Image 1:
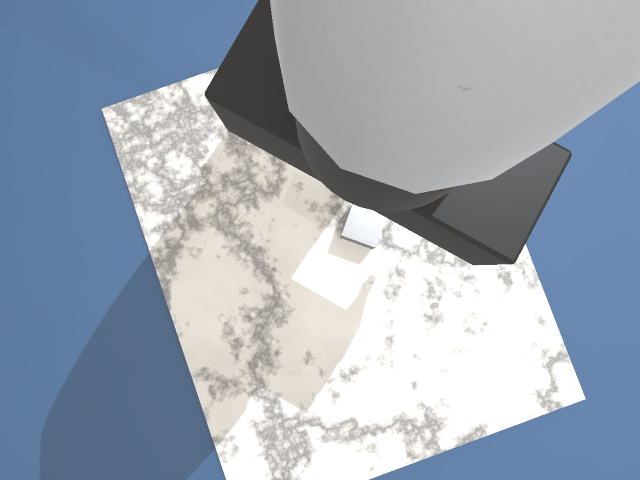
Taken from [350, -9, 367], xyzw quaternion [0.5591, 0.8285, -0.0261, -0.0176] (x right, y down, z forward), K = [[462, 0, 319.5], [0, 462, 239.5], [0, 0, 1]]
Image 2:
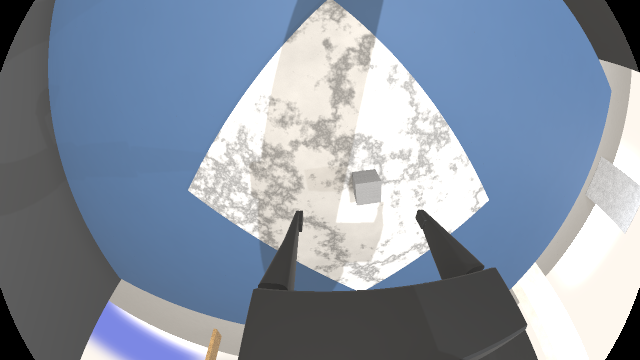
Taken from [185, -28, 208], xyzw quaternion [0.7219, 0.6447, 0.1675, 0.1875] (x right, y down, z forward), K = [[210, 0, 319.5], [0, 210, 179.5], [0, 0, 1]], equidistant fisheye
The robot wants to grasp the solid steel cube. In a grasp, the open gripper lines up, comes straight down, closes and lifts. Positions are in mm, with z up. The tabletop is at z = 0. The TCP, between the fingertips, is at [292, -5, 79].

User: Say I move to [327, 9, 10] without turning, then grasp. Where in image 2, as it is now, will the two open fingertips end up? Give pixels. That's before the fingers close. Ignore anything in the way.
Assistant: [324, 199] and [402, 199]

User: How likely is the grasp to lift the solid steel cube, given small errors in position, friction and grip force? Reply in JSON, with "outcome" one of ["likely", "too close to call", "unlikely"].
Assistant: {"outcome": "unlikely"}

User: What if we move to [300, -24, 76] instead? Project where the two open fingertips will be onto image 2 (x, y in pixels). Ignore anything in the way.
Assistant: [283, 220] and [394, 220]

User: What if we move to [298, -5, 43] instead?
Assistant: [306, 196] and [402, 196]

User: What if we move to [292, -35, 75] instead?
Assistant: [268, 214] and [382, 214]

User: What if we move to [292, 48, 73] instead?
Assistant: [368, 203] and [462, 201]
